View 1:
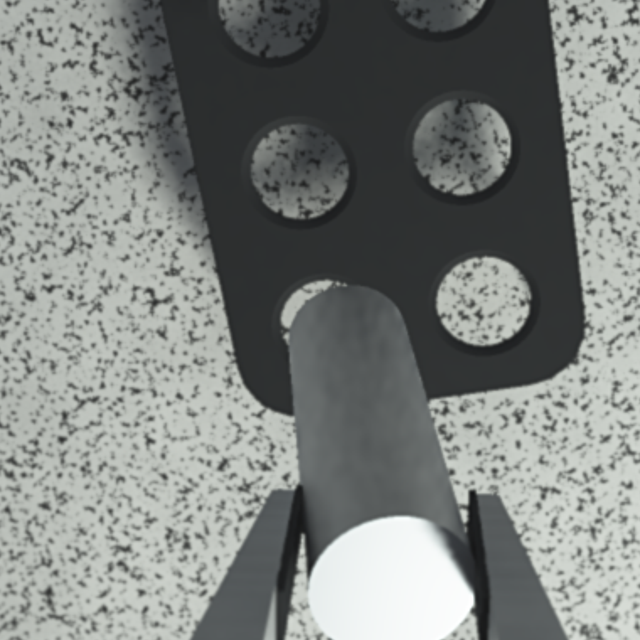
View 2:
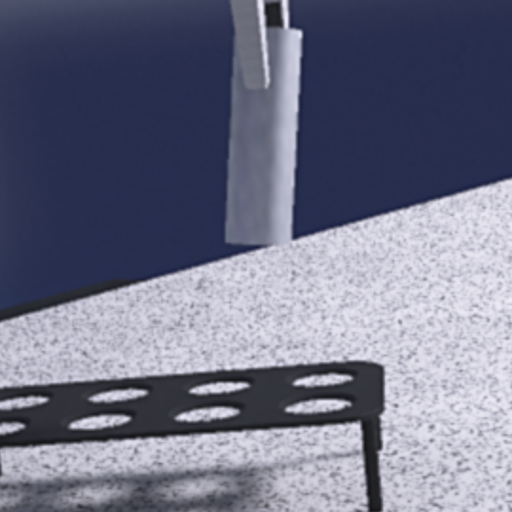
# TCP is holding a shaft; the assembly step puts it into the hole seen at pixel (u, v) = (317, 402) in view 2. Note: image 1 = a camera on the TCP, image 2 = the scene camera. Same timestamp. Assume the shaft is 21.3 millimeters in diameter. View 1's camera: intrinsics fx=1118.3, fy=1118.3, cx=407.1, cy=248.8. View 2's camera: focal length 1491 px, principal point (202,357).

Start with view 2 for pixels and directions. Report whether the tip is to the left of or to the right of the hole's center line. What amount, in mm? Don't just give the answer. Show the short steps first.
Tip at (257,243), hole at (317,402)
Gap along the axis ≈ 52.0 mm
Pushed straight in, it lands at (272,398)
Its miss has a component of 44.2 px left
Scale that way ≈ 3.05 px/mm
Offset = 44.2 / 3.05 = 14.5 mm
So: 14.5 mm left
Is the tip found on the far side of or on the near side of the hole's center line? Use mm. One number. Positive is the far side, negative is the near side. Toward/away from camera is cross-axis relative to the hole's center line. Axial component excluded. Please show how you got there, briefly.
View 2: tip at (257,243), hole at (317,402)
View 1: tip at (347,338), hole at (327,327)
Let g be the gap along the axis, d the offset away from view 2's camera, and s the offset to the right in view 2
s ≈ -14.5 mm
In view 2 it looks 53.0 mm out along the axis: 0.97 g + 0.24 d = 53.0
In view 1 it looks 4.0 mm across the axis (right is positive): 0.91 d + 0.41 s = 4.0
Solving: g = 51.9 mm, d = 10.9 mm
So: 10.9
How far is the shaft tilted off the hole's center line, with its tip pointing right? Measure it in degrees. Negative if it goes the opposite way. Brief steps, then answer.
Tip at (257,243)
50 mm back along its center line: (265,87)
If it were straight, that would be at (242,88)
The difference has a component of 22.6 px right
At about 3.13 px/mm, that's 22.6 / 3.13 = 7.2 mm
Its tail end leans asin(7.2 / 50) = 8° that way, so its tip points left
So: -8
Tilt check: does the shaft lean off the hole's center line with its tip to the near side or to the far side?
Near side
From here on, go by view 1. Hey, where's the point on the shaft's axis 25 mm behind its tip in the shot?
(360,410)
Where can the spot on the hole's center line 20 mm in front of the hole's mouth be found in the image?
(321,359)
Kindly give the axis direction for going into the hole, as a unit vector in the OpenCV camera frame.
[-0.01, -0.27, 0.96]
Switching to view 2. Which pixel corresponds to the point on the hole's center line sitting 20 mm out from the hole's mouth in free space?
(312,342)
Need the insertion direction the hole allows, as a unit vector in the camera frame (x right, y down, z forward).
[0.10, 0.97, 0.21]
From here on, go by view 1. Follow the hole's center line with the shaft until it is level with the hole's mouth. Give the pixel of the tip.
(358,257)
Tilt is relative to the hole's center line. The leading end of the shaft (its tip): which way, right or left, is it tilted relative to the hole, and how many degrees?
Left, 8°
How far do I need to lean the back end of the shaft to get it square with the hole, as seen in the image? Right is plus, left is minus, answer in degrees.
-8°
